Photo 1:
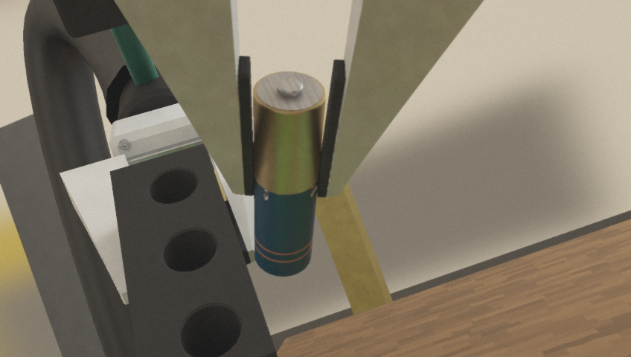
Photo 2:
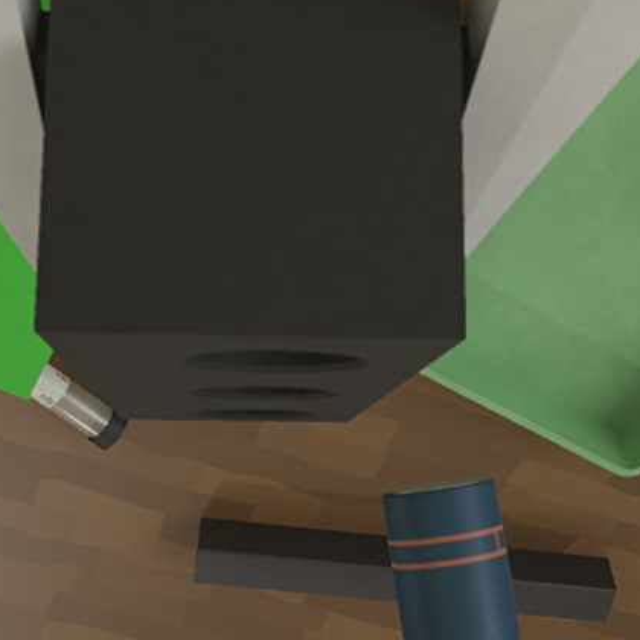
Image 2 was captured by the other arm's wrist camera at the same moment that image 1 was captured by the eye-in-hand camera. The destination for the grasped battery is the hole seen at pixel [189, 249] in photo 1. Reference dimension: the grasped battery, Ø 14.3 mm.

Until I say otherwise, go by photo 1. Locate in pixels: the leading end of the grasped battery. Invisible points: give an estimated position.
(282, 254)
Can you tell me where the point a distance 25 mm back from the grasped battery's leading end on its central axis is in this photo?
(285, 183)
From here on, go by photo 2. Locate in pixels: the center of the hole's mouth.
(263, 394)
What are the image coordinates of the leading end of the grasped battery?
(437, 484)
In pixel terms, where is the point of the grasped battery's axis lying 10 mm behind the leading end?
(450, 566)
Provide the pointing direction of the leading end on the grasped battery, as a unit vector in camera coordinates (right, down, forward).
[-0.14, -0.98, 0.13]
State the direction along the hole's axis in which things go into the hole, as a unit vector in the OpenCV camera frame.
[0.01, -0.98, 0.19]
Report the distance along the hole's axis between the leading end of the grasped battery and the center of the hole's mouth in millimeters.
9.1 mm
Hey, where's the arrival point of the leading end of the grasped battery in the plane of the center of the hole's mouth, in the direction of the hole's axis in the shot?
(436, 412)
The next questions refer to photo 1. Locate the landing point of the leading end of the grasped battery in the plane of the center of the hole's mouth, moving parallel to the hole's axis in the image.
(287, 276)
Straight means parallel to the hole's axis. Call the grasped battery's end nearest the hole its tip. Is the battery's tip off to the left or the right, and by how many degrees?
The left, 9°
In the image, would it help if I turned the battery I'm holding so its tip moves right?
Yes
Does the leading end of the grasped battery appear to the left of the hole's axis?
No
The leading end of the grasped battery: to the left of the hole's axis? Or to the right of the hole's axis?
Right
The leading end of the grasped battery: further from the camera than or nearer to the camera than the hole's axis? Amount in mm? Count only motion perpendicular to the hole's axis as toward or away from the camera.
20.0 mm nearer
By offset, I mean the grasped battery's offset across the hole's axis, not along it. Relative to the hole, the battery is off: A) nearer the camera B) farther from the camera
A
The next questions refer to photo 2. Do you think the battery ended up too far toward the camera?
No
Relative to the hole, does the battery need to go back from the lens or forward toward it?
Forward toward the lens, 22.7 mm.
